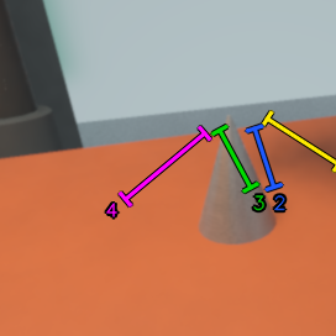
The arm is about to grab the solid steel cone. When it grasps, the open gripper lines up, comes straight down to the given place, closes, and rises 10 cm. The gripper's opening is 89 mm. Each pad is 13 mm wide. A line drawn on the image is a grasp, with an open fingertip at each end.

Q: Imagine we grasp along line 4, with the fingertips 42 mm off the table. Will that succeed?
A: No
